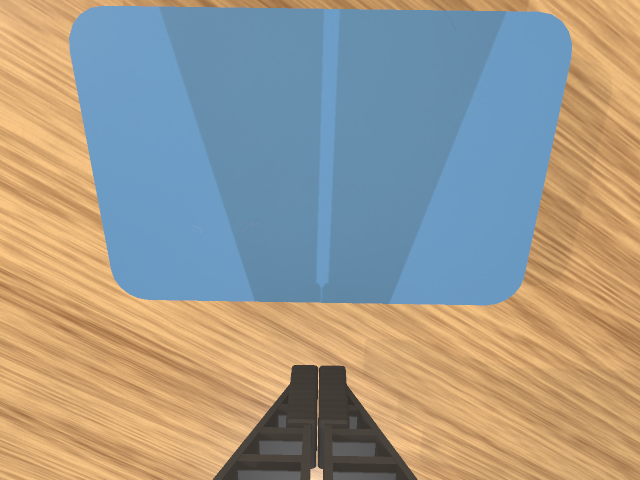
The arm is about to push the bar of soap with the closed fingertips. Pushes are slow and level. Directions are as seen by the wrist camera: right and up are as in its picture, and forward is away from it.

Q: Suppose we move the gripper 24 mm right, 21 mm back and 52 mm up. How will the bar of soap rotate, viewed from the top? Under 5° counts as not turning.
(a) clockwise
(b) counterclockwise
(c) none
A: b
